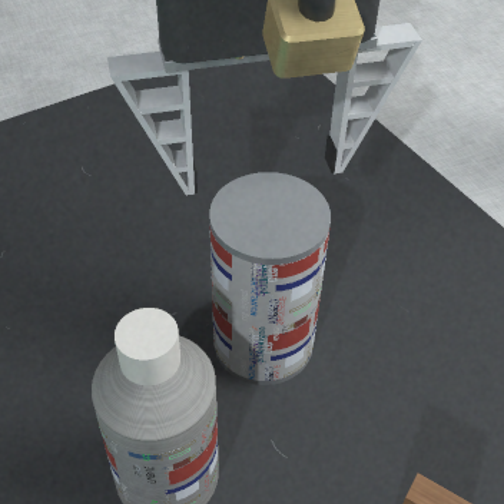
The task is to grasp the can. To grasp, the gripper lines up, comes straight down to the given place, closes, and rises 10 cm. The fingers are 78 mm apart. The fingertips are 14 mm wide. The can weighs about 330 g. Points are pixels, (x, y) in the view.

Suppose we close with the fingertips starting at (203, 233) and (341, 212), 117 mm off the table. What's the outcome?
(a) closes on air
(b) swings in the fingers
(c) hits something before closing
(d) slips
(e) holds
e
